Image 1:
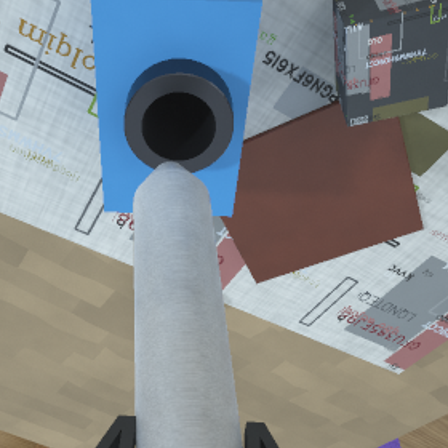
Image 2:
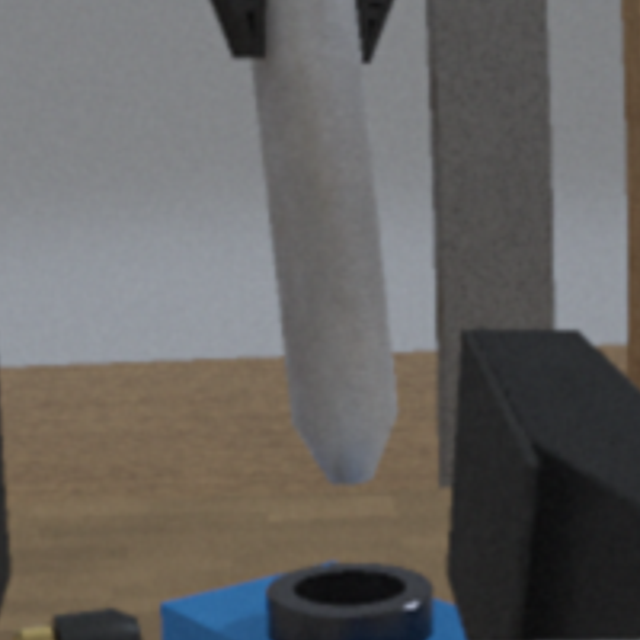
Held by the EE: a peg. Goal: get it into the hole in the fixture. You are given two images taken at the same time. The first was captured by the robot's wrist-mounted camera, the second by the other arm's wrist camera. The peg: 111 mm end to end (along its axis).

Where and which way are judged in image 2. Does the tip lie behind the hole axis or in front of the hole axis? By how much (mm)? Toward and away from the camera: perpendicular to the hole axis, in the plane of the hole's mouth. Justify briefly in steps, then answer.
Image 2: tip at (350, 478), hole at (349, 587)
Image 1: tip at (169, 174), hole at (178, 128)
Let g be the gap along the axis, d the offset away from image 2's camera, and s the offset to the right in image 2
s ≈ 0.9 mm
In image 2 it looks 24.9 mm out along the axis: 0.95 g + 0.32 d = 24.9
In image 1 it looks -2.6 mm across the axis (right is positive): -0.62 d - 0.78 s = -2.6
Solving: g = 25.2 mm, d = 3.1 mm
Final answer: 3.1 mm behind
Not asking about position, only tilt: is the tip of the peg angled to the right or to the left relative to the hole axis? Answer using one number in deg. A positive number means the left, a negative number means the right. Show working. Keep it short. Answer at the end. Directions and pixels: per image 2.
Tip at (350, 478)
50 mm back along its center line: (328, 263)
If it were straight, that would be at (344, 261)
The difference has a component of 15.9 px to the left
At about 4.47 px/mm, that's 15.9 / 4.47 = 3.6 mm
Its rear end leans asin(3.6 / 50) = 4° that way, so its tip points to the right
Final answer: -4
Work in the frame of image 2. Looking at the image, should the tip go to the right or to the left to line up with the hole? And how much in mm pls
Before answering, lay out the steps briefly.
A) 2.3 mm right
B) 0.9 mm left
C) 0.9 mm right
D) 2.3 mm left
Tip at (350, 478), hole at (349, 587)
Gap along the axis ≈ 25.3 mm
Pushed straight in, it lands at (353, 583)
Its miss has a component of 3.8 px to the right
Scale that way ≈ 4.28 px/mm
Offset = 3.8 / 4.28 = 0.9 mm
Final answer: B
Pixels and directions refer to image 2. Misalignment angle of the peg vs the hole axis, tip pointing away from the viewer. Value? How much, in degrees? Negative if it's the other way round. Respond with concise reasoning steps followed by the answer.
If it were straight, the peg would be seen about 76° from end-on
It's seen about 75° from end-on
Its rear end leans 76 - 75 = 1° toward the viewer, so its tip points away from the viewer
Final answer: 1
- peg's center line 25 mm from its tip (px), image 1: (173, 225)
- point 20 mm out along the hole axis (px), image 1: (177, 160)
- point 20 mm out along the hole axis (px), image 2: (347, 504)
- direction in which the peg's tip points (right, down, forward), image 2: [0.12, 0.97, 0.19]
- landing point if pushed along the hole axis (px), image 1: (171, 132)
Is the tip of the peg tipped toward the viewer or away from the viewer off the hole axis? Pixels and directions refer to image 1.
toward
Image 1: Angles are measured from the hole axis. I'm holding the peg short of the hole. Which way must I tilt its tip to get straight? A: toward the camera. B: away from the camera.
B
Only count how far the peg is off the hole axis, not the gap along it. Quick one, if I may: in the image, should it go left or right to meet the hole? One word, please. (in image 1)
right
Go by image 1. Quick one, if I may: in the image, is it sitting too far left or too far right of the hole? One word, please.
left
